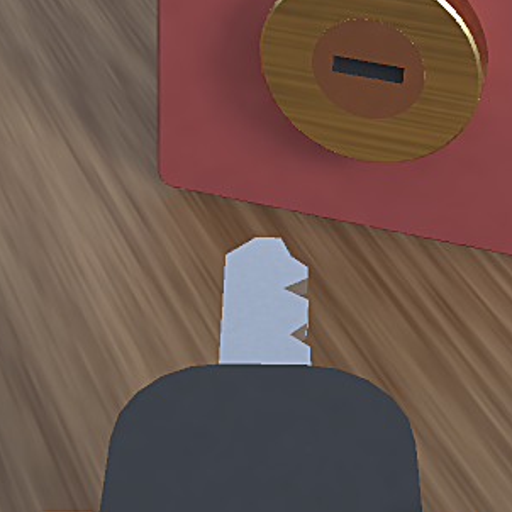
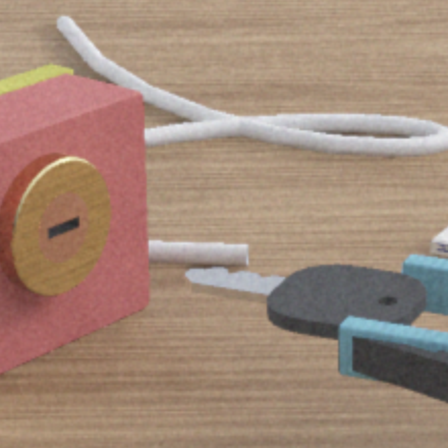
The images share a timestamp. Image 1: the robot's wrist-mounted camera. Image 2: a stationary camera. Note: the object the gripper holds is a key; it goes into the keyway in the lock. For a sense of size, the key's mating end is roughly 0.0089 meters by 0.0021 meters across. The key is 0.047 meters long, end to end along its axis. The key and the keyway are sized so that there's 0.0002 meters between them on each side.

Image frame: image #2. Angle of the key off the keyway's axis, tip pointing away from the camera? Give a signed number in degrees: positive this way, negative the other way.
-13

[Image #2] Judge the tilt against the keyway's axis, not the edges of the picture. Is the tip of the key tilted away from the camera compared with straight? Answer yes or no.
no

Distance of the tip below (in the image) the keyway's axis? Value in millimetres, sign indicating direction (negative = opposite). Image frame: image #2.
2

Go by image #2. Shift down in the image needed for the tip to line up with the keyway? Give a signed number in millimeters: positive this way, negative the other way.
-2

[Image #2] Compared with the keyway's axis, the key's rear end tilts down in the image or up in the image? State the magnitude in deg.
up, 7°

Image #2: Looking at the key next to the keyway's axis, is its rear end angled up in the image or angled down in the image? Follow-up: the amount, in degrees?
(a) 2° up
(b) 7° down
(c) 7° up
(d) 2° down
c

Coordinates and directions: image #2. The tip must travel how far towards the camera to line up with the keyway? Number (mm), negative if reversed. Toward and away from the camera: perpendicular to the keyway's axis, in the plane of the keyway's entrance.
-2

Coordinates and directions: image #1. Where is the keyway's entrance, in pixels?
[368, 69]

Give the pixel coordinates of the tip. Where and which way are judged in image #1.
[268, 245]

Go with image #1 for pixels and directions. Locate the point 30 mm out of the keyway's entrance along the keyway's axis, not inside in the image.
[308, 208]

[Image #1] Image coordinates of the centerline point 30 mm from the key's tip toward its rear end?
[262, 459]

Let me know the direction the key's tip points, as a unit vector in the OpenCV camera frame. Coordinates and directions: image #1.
[-0.01, -0.46, 0.89]

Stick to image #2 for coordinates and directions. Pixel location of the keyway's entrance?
[63, 227]

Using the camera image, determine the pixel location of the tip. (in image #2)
[187, 276]

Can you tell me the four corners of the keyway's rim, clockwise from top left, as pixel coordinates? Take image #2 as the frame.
[47, 228], [79, 215], [79, 226], [48, 239]

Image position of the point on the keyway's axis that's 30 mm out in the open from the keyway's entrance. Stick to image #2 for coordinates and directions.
[172, 260]

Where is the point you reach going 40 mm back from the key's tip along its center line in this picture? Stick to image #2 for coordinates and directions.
[379, 307]

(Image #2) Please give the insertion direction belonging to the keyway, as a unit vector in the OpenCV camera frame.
[-0.75, -0.20, 0.63]

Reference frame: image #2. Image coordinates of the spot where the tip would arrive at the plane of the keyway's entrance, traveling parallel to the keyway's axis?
[54, 235]

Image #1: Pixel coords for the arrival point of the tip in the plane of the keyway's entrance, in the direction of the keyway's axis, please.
[346, 71]
